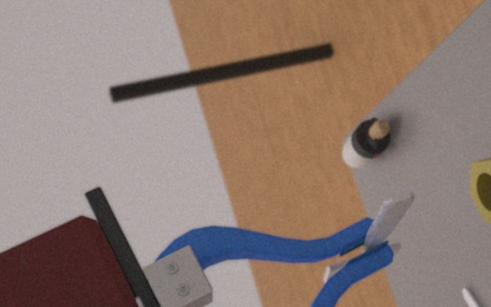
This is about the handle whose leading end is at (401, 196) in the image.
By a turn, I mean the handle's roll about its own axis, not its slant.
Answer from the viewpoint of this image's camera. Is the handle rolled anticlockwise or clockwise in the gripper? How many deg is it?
10° clockwise
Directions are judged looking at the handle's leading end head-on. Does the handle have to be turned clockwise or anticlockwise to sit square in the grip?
anticlockwise
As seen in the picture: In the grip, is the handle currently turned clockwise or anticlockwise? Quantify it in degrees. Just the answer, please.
10° clockwise
